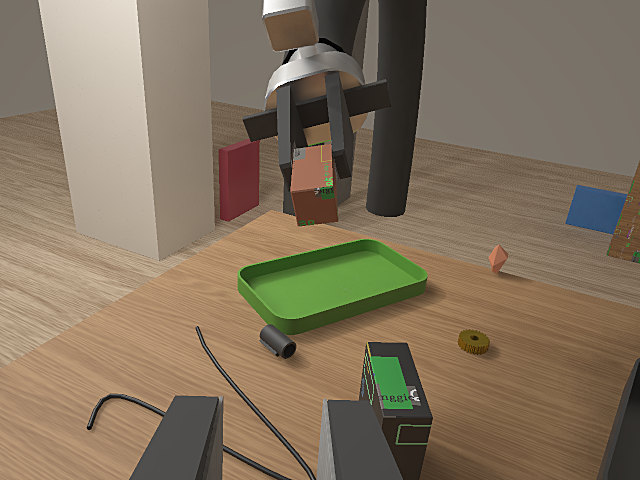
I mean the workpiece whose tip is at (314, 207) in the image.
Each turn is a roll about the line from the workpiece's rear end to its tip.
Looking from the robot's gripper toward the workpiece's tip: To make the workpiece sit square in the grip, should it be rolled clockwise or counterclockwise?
clockwise

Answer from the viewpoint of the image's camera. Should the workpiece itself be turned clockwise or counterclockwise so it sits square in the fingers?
counterclockwise

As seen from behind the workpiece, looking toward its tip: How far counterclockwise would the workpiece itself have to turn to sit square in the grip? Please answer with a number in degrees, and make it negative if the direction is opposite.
-6
